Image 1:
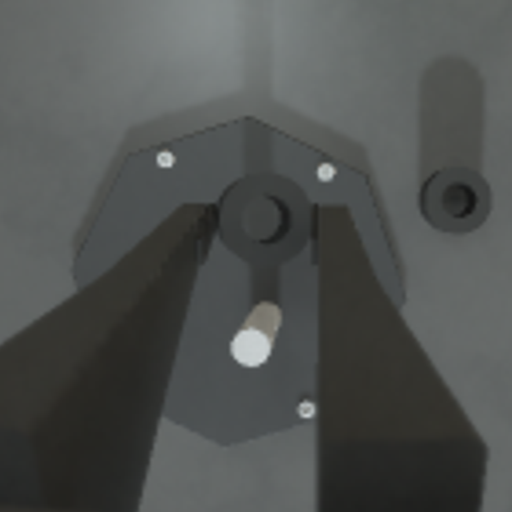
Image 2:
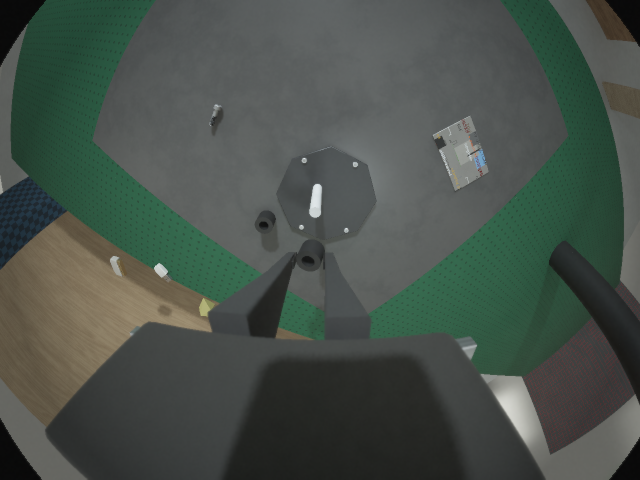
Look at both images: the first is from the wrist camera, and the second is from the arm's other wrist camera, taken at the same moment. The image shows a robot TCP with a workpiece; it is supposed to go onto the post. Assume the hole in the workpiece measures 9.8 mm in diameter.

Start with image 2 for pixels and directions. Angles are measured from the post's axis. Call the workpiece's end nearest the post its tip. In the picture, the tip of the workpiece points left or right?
right
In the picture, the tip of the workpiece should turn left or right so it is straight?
left
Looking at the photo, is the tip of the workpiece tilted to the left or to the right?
To the right.
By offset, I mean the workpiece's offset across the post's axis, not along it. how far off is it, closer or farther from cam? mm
farther, 29.4 mm
